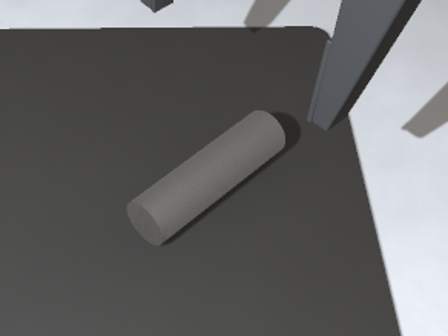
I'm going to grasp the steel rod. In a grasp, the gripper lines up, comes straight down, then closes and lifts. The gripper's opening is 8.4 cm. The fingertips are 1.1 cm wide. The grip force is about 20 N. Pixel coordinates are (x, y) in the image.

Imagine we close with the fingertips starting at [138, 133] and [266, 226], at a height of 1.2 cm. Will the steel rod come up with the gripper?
Yes.
